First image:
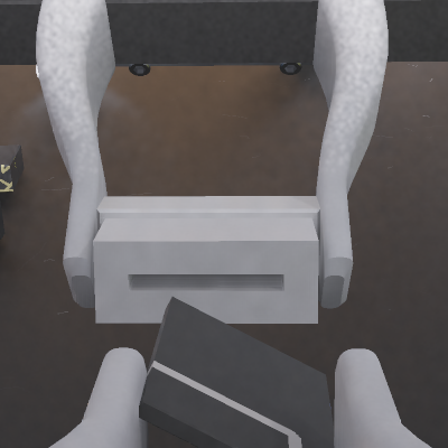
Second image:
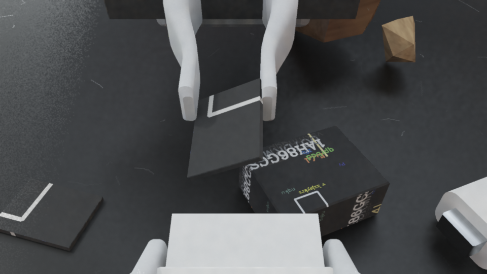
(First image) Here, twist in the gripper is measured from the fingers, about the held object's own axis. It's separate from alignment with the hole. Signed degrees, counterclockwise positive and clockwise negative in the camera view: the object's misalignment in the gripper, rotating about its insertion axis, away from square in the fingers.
-28°
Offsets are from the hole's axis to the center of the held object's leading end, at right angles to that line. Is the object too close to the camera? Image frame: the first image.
No.
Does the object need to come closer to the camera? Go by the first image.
Yes.
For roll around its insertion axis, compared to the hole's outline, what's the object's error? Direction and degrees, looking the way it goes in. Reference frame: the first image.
Clockwise 28°
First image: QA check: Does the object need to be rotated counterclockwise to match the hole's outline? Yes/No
Yes
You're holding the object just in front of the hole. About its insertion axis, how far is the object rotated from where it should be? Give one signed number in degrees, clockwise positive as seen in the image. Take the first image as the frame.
+28°
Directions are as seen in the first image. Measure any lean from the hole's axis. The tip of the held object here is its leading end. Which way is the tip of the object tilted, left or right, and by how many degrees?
Right, 2 degrees
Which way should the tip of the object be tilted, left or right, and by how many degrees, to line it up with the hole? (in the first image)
Left, 2 degrees
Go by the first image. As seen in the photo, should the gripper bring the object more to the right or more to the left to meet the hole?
It should bring it more to the left.
